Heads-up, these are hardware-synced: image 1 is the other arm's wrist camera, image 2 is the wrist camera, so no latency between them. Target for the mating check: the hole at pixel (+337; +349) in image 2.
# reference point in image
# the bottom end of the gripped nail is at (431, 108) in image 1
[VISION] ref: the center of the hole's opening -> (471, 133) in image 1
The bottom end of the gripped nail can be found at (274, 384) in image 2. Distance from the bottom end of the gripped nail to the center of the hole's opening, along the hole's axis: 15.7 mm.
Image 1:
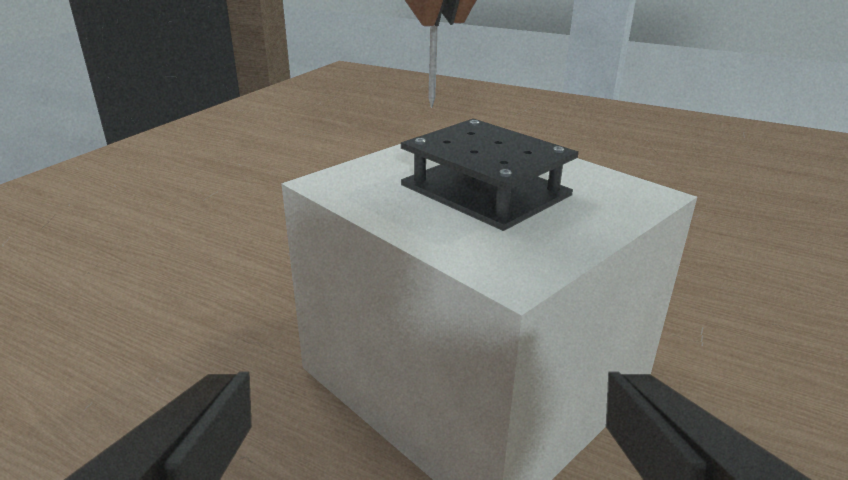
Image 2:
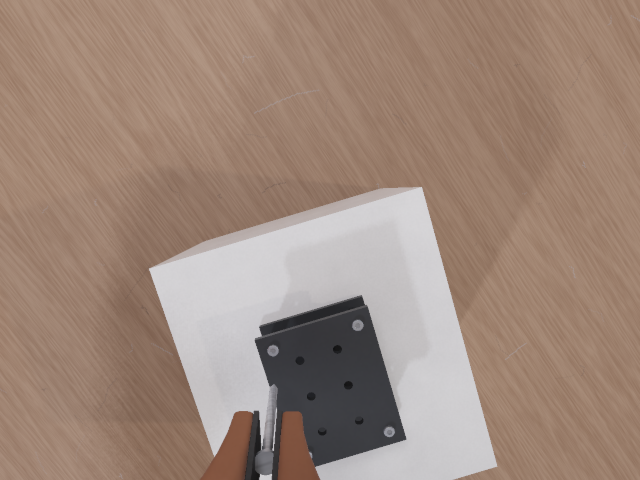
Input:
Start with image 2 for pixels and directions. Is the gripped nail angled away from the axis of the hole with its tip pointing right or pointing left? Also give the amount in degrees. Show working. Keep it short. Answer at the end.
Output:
Tip at (274, 384)
30 mm back along its center line: (269, 428)
If it were straight, that would be at (266, 432)
The difference has a component of 3.5 px right
At about 3.73 px/mm, that's 3.5 / 3.73 = 0.9 mm
Its tail end leans asin(0.9 / 30) = 2° that way, so its tip points left
Answer: left, 2°
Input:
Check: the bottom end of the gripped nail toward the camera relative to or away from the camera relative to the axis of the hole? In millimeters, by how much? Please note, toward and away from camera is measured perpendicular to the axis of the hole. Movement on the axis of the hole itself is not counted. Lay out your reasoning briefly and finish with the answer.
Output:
Image 2: tip at (274, 384), hole at (337, 349)
Image 1: tip at (431, 108), hole at (471, 133)
Let g be the gap along the axis, d the offset away from image 2's camera, and s the offset to the right in image 2
s ≈ -22.3 mm
In image 2 it looks 7.3 mm out along the axis: 0.34 g + 0.92 d + 0.18 s = 7.3
In image 1 it looks 8.9 mm out along the axis: 0.94 g - 0.28 d + 0.18 s = 8.9
Solving: g = 15.7 mm, d = 6.5 mm
Answer: away, 6.5 mm
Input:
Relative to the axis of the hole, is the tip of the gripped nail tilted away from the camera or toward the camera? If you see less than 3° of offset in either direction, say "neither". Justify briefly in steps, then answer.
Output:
If it were straight, the gripped nail would be seen about 24° from end-on
It's seen about 22° from end-on
Its tail end leans 24 - 22 = 2° toward the camera, so its tip points away from the camera
Answer: neither
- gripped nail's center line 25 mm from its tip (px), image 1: (433, 38)
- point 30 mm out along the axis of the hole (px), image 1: (475, 59)
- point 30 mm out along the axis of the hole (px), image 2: (344, 383)
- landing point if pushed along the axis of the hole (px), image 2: (277, 366)
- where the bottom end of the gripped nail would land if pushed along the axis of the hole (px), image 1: (430, 147)
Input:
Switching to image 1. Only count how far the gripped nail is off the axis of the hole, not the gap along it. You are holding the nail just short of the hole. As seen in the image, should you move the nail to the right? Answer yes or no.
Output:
Yes
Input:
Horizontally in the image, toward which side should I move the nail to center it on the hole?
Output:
The right.
